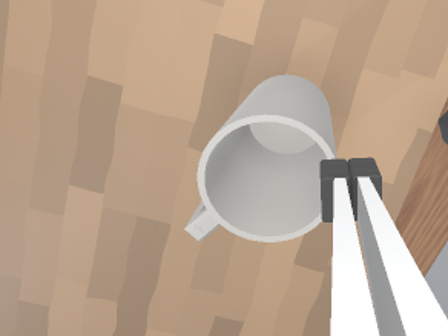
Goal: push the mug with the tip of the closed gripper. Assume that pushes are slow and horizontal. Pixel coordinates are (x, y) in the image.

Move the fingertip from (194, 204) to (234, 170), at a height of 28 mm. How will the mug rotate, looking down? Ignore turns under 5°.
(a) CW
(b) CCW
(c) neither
c
